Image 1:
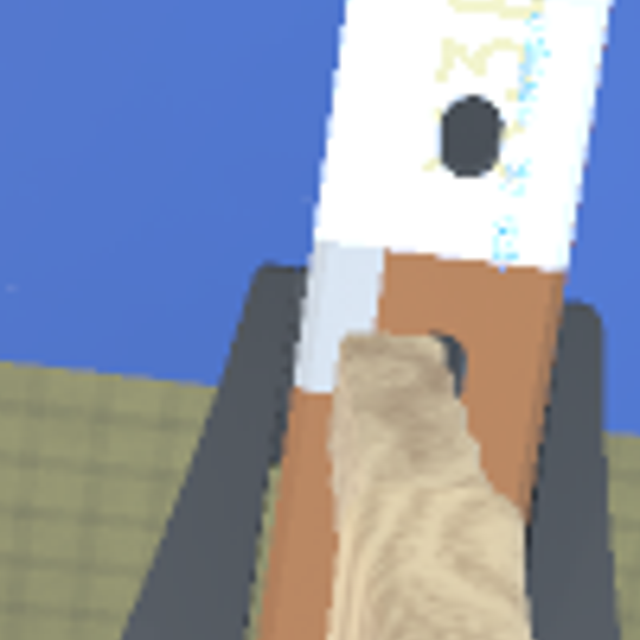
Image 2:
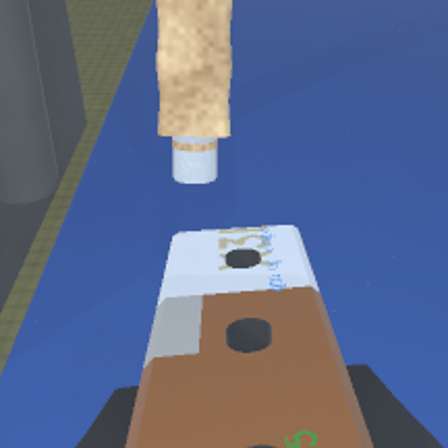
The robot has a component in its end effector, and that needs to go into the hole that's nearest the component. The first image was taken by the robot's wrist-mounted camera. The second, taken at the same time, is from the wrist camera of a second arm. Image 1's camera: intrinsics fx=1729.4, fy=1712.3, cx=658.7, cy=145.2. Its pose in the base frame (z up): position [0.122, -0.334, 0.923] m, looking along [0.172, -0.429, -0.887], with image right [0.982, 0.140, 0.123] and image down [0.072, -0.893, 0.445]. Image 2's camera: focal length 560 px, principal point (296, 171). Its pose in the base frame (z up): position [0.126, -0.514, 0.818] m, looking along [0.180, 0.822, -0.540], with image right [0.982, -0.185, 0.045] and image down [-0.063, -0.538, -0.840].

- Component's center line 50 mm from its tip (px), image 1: (422, 567)
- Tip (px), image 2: (195, 175)
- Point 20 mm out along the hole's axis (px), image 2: (242, 219)
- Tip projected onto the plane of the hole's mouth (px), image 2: (206, 317)
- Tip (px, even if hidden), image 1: (381, 376)
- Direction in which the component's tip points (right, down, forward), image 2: [-0.05, 0.96, 0.26]
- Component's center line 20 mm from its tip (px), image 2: (195, 47)
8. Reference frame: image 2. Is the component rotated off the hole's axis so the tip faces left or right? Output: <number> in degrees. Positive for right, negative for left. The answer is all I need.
-4
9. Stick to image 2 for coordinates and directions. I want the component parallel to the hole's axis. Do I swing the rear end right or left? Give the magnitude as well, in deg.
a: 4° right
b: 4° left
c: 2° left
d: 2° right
b
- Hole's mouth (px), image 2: (249, 334)
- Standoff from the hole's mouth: 25 mm
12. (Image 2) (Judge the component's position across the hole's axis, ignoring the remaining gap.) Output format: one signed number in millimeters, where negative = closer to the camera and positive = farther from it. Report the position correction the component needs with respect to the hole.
-7
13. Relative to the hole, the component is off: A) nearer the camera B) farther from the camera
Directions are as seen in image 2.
B
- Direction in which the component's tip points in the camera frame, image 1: [-0.22, -0.17, 0.96]
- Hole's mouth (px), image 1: (434, 373)
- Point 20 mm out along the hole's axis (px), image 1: (438, 426)
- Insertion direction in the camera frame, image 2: [0.02, 0.96, 0.28]
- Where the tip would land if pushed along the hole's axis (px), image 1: (383, 314)
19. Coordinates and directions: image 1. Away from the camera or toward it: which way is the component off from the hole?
toward
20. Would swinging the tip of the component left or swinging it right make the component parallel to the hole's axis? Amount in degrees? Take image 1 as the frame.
Right, 4°
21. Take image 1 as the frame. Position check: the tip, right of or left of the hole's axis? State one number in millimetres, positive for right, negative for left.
-6
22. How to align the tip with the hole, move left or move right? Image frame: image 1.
Right
